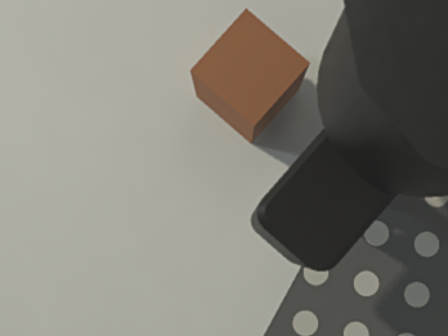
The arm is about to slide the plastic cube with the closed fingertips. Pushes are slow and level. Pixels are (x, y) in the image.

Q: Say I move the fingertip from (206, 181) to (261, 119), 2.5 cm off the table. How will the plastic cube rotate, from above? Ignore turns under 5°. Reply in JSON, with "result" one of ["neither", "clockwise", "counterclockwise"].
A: {"result": "counterclockwise"}
